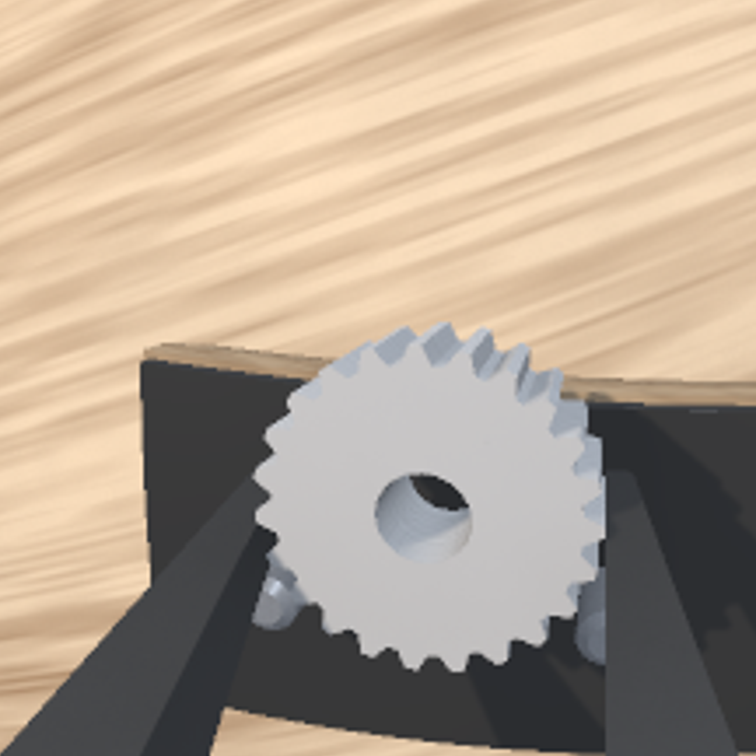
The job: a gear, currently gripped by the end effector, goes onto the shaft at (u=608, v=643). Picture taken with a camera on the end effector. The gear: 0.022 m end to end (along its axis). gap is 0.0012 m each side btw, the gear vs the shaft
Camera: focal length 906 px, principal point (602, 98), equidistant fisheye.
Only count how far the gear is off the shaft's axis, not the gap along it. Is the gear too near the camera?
Yes
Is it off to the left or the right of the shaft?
left
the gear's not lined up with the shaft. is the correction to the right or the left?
to the right
